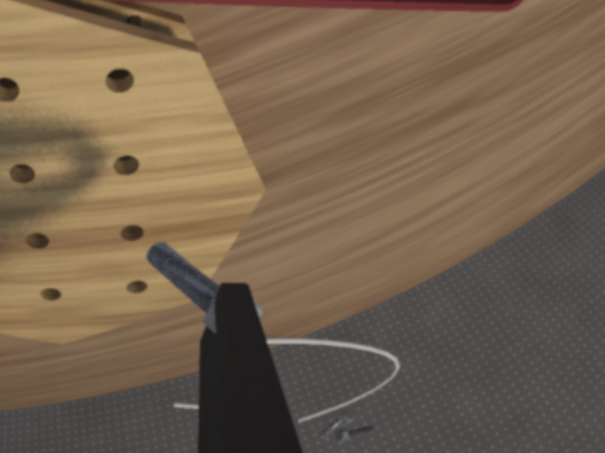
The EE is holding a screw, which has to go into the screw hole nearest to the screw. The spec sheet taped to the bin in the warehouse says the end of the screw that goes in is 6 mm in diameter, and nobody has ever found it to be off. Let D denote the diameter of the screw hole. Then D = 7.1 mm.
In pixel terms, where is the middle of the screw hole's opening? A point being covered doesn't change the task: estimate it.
(126, 165)
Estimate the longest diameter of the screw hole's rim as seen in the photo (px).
26
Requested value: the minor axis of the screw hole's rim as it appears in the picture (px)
20
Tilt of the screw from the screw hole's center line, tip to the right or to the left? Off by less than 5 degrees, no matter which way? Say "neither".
Left
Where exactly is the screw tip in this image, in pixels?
(157, 252)
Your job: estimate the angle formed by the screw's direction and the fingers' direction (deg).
35
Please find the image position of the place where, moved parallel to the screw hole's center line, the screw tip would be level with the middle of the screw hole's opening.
(140, 164)
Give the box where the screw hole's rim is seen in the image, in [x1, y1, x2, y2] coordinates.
[113, 155, 139, 175]
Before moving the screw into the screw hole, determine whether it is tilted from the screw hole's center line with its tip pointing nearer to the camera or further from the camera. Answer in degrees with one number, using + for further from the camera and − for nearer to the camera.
13
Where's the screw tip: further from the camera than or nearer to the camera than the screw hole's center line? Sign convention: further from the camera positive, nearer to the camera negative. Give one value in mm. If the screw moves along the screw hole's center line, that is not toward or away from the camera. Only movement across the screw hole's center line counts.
0.5
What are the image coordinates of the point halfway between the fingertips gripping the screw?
(221, 310)
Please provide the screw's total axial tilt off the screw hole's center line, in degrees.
27
